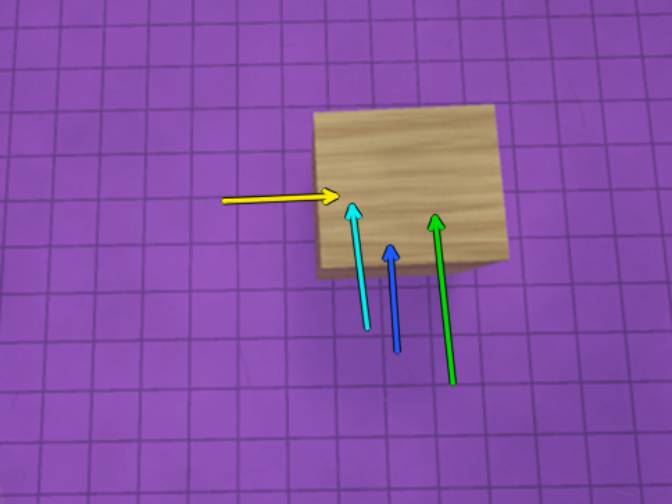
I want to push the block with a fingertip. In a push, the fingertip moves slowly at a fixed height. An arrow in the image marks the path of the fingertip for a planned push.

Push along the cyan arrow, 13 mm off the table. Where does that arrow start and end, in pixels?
From [367, 328] to [352, 206]

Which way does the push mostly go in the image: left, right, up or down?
up

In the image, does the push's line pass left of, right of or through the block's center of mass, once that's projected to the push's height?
Left of it

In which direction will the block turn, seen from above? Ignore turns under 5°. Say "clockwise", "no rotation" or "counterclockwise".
clockwise
